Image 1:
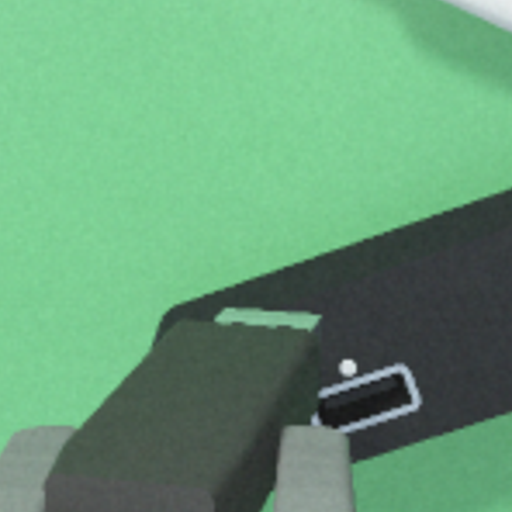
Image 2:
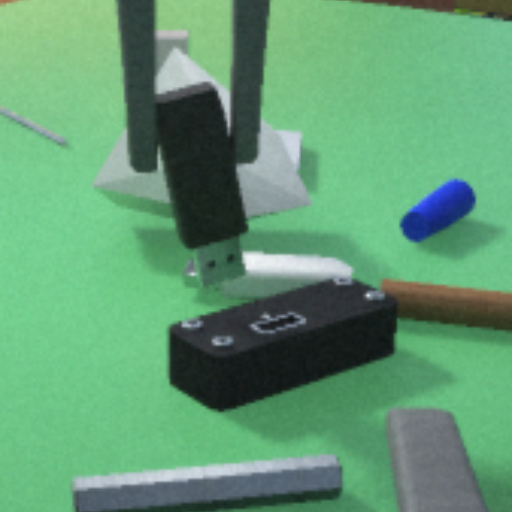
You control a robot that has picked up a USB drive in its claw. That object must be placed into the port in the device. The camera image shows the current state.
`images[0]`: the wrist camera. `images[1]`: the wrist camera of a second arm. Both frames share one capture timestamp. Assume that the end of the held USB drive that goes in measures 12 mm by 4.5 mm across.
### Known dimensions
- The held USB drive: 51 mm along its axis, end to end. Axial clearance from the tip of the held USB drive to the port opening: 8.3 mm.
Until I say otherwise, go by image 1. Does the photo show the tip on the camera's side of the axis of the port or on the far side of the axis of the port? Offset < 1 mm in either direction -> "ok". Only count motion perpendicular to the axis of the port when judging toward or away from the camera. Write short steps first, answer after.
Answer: Image 1: tip at (273, 328), port at (362, 402)
Image 2: tip at (222, 278), port at (278, 323)
Let g be the gap along the axis, d the offset away from image 1's camera, and s the offset to the right in image 1
s ≈ -11.3 mm
In image 1 it looks -9.1 mm out along the axis: 0.42 g + 0.91 d + 0.07 s = -9.1
In image 2 it looks 11.3 mm out along the axis: 0.92 g - 0.38 d + 0.11 s = 11.3
Solving: g = 8.3 mm, d = -13.0 mm
=> Camera's side
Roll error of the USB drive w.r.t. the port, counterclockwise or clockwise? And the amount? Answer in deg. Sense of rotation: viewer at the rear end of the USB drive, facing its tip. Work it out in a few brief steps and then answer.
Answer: Across its tip, its midline runs from (224, 325) to (322, 332)
Matched to the port, that would run from (227, 341) to (319, 315)
So it's rolled about 20° clockwise
=> Clockwise, 20°
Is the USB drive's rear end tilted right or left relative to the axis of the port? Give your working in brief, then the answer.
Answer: Tip at (273, 328)
30 mm back along its center line: (199, 430)
If it were straight, that would be at (259, 440)
The difference has a component of 59.9 px left
At about 10.12 px/mm, that's 59.9 / 10.12 = 5.9 mm
Its rear end leans asin(5.9 / 30) = 11° that way, so its tip points right
=> Left
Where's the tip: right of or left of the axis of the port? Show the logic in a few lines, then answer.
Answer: Tip at (273, 328), port at (362, 402)
Gap along the axis ≈ 8.3 mm
Pushed straight in, it lands at (276, 303)
Its miss has a component of 90.0 px left
Scale that way ≈ 7.93 px/mm
Offset = 90.0 / 7.93 = 11.3 mm
=> Left
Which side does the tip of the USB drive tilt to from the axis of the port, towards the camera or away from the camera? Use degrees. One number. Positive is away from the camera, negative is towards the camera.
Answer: 1
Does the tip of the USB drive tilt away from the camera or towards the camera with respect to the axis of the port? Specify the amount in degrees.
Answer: Away, 1°
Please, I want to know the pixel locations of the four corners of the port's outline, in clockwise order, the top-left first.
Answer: (310, 400), (401, 370), (414, 403), (324, 432)
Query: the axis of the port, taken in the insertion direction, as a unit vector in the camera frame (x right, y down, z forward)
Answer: [0.00, -0.40, 0.92]
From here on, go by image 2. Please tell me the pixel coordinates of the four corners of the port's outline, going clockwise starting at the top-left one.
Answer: (253, 326), (291, 315), (303, 321), (265, 332)
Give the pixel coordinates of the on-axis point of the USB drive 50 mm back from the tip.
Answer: (183, 94)
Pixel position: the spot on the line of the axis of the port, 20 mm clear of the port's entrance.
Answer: (280, 249)
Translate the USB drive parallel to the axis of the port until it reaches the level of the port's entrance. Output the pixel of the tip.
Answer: (222, 308)
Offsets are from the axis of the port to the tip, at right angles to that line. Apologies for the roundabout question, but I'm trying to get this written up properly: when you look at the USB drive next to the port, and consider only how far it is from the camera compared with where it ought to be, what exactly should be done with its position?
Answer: Move it closer to the camera
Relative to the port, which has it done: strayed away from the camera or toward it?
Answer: away
